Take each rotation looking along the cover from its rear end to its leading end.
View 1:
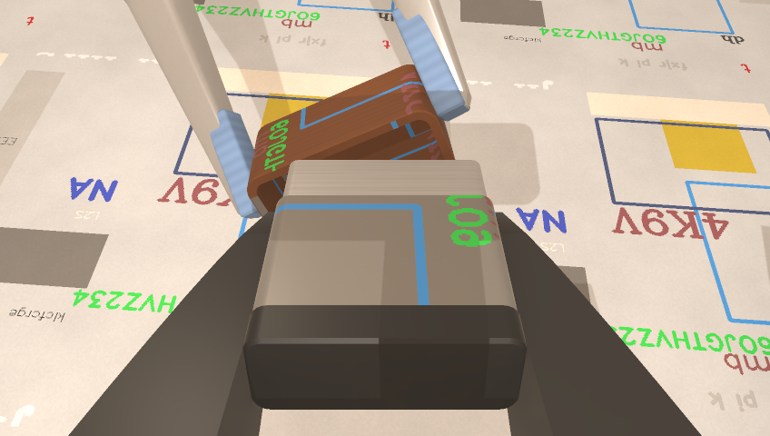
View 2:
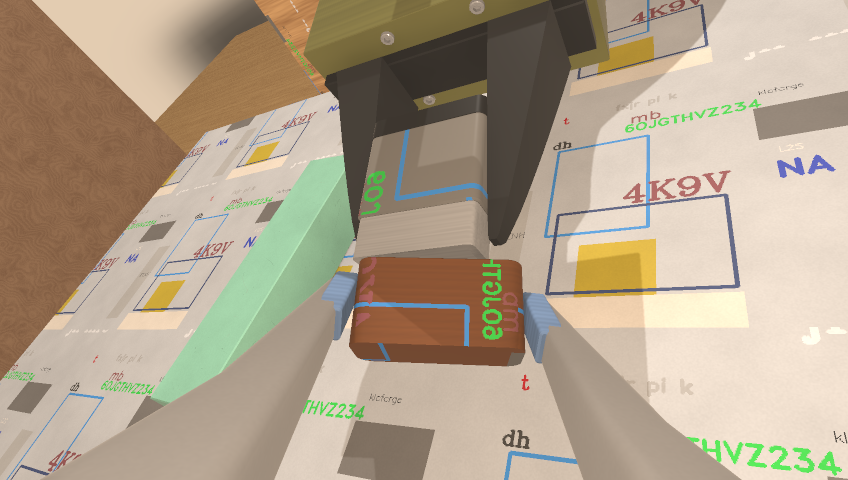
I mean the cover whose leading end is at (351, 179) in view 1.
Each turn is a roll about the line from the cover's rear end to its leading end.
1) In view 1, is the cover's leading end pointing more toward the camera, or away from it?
Toward
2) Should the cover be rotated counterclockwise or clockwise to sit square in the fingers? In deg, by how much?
7 degrees clockwise
